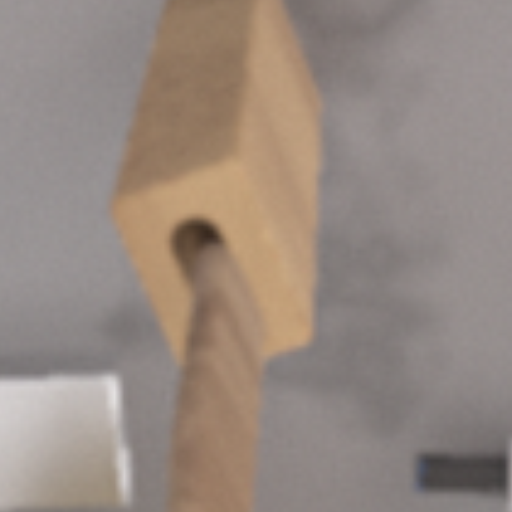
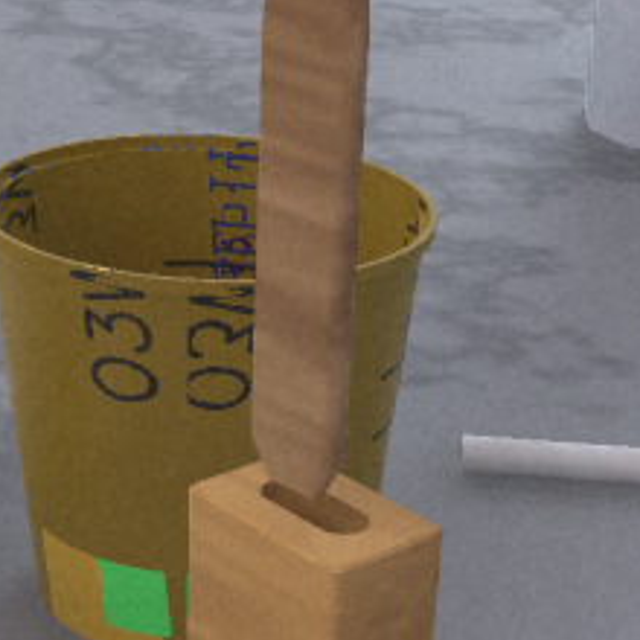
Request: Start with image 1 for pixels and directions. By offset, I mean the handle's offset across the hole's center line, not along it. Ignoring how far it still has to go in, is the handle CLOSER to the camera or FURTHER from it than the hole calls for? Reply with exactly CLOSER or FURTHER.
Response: CLOSER
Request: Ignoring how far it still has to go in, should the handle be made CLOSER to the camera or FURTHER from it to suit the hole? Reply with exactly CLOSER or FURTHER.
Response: FURTHER
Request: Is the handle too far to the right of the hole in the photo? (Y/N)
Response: Y
